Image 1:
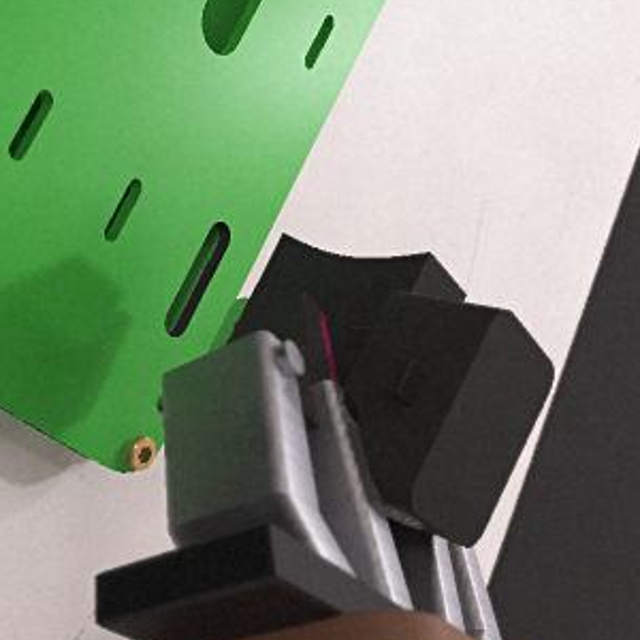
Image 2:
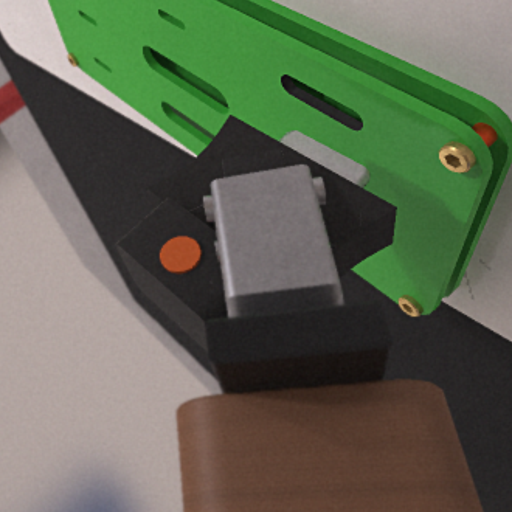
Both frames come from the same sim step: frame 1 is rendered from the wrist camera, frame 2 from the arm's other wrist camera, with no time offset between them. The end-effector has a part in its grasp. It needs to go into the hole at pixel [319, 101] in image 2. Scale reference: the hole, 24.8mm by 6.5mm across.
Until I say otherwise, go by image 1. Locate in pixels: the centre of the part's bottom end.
[216, 351]

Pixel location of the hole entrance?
[198, 279]

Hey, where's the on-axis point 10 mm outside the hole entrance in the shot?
[238, 286]

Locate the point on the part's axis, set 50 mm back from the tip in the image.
[484, 432]

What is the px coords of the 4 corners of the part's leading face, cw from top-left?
[236, 296], [248, 305], [196, 406], [184, 398]

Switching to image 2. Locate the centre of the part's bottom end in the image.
[329, 153]

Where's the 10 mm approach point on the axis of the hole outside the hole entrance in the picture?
[290, 125]

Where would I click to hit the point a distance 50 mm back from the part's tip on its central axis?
[169, 302]

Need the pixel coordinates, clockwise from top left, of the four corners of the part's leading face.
[291, 127], [370, 169], [369, 180], [292, 138]

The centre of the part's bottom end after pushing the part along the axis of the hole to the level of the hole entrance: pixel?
[364, 123]

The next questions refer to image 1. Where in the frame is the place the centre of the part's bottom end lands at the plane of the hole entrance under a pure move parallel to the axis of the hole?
[171, 339]

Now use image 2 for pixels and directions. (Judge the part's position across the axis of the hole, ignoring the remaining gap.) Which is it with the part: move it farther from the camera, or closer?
Move it farther from the camera, 7.2 mm.

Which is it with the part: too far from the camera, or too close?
Too close to the camera, 7.2 mm.

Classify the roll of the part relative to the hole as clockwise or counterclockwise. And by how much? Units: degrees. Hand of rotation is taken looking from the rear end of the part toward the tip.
counterclockwise, 2°

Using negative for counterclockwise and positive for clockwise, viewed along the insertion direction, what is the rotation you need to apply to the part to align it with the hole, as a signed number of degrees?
+2°

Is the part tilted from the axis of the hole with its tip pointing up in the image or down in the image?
up

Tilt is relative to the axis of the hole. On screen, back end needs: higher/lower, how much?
Higher, 3°
